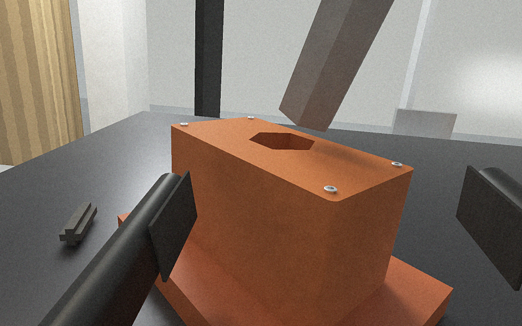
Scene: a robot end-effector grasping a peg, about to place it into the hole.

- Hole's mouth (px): (282, 140)
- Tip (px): (305, 115)
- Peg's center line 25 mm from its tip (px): (327, 66)
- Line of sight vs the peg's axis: 67 degrees
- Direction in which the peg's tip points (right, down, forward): [-0.31, 0.77, 0.56]
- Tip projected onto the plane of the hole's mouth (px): (302, 138)
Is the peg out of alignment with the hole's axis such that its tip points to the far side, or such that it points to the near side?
Far side
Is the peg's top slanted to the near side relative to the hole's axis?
Yes
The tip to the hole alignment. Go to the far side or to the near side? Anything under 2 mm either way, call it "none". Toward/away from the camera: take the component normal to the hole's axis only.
Near side
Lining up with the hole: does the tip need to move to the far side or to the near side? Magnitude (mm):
Near side, 8.6 mm
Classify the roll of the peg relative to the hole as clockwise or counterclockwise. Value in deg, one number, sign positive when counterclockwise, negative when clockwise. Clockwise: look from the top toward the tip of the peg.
-3
